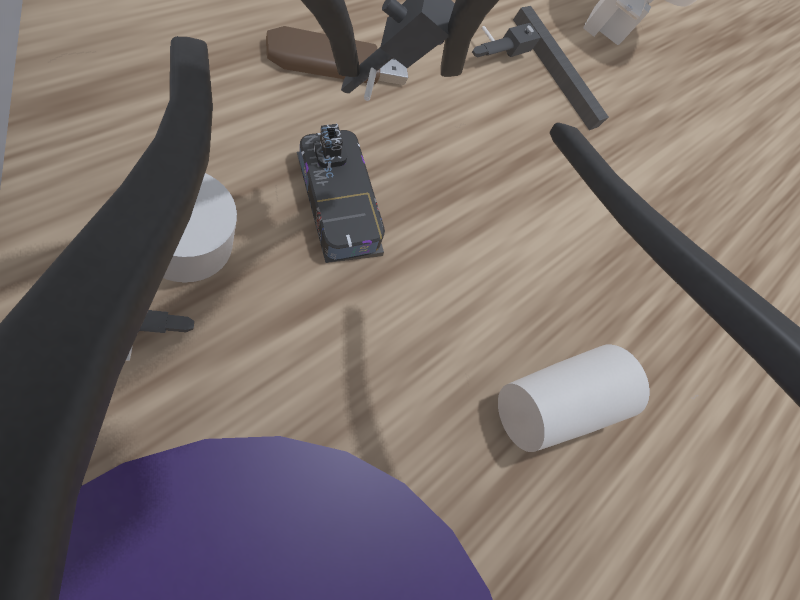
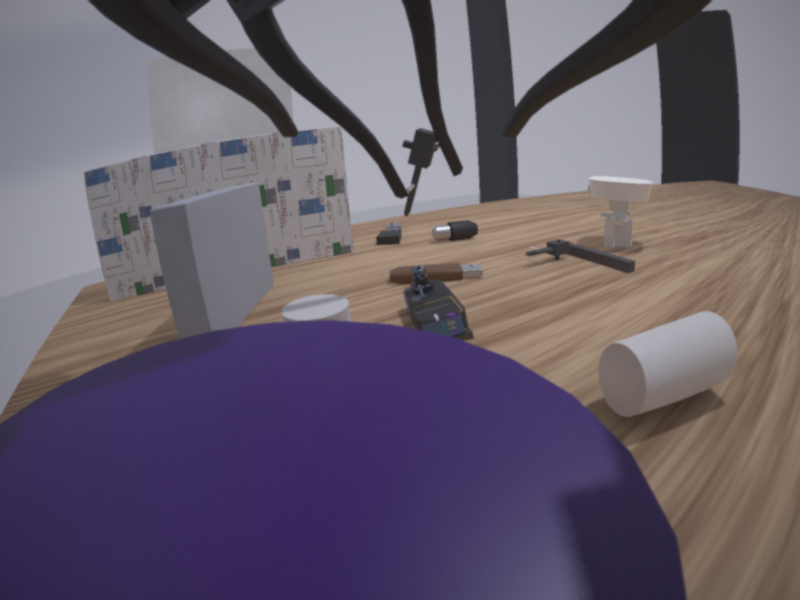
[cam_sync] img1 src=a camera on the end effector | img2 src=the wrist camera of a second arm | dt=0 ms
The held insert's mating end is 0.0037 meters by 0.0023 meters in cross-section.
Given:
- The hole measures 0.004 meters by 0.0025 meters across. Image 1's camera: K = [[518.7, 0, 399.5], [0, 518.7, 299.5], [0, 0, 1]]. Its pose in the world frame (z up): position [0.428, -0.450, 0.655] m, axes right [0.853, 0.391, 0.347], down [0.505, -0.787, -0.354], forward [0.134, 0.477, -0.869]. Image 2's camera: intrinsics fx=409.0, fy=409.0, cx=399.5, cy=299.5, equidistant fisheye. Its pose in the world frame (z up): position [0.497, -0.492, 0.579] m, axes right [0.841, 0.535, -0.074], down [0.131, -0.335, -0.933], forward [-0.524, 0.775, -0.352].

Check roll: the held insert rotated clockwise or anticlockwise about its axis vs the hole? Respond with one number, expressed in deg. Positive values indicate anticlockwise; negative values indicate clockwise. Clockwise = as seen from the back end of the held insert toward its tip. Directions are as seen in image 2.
-25

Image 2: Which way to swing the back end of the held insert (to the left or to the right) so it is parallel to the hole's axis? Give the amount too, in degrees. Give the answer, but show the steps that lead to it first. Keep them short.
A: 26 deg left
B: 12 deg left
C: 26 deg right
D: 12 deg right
Tip at (406, 215)
30 mm back along its center line: (423, 147)
If it were straight, that would be at (388, 146)
The difference has a component of 32.9 px to the right
At about 2.49 px/mm, that's 32.9 / 2.49 = 13.2 mm
Its back end leans asin(13.2 / 30) = 26° that way, so its tip points to the left
Answer: A

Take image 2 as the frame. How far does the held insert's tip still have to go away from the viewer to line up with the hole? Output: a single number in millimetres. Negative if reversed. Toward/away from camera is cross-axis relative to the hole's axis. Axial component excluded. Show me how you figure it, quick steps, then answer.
Image 2: tip at (406, 215), hole at (417, 268)
Image 1: tip at (343, 88), hole at (331, 133)
Let g be the gap along the axis, d the offset away from image 2's camera, and s the offset to the right in image 2
s ≈ 0.8 mm
In image 2 it looks 22.8 mm out along the axis: 0.95 g + 0.31 d = 22.8
In image 1 it looks 11.5 mm out along the axis: 0.6 g + 0.79 d + 0.15 s = 11.5
Solving: g = 25.7 mm, d = -5.1 mm
Answer: 5.1

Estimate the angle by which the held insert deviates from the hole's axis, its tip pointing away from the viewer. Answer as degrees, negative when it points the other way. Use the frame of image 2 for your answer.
13

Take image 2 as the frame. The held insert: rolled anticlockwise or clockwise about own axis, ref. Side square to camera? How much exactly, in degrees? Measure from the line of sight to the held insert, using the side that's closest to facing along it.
Hard to tell from this view: somewhere between 53 deg clockwise and 0 deg. A closer look or another angle would help.

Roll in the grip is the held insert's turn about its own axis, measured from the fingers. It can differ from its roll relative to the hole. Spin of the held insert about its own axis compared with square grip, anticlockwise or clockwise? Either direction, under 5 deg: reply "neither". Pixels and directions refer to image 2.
clockwise
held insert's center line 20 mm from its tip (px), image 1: (389, 49)
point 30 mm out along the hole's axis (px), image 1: (339, 60)
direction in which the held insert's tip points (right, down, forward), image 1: [-0.62, 0.13, 0.77]
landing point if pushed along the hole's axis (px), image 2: (420, 271)
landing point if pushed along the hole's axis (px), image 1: (336, 147)

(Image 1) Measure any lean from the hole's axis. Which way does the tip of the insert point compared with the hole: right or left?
Left

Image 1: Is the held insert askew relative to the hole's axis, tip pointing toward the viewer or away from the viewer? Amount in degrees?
7 deg away

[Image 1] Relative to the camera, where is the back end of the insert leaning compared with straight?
Toward the camera
